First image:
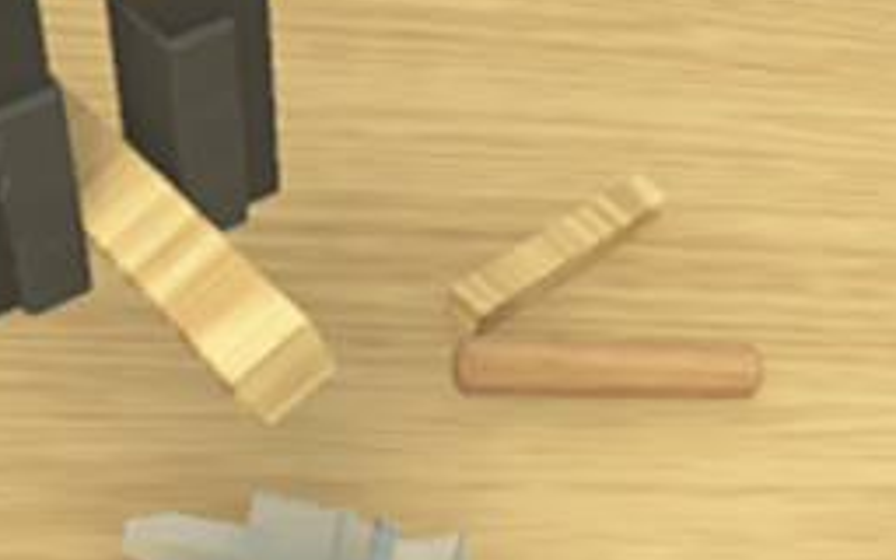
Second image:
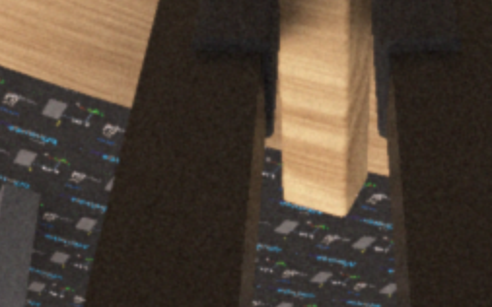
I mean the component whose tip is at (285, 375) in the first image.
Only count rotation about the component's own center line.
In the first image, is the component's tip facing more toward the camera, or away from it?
Toward

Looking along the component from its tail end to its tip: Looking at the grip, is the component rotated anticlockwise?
No

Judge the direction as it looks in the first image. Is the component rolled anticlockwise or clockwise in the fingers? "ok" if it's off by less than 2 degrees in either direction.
Anticlockwise

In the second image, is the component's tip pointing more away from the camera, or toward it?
Away
